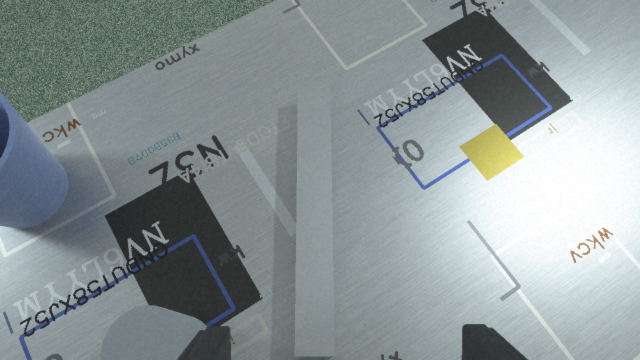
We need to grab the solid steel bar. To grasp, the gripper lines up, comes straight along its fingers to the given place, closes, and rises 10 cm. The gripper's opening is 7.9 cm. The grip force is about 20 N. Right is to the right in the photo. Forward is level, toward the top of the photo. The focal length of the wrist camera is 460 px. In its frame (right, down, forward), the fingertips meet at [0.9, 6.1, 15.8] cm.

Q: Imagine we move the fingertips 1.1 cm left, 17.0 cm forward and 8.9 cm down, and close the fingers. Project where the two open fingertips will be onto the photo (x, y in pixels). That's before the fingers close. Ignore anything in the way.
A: [255, 79] and [376, 78]

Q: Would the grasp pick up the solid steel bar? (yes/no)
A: no

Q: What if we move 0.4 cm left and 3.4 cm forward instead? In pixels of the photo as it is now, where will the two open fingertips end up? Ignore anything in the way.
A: [227, 260] and [440, 258]

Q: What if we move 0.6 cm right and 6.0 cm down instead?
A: [266, 357] and [435, 356]
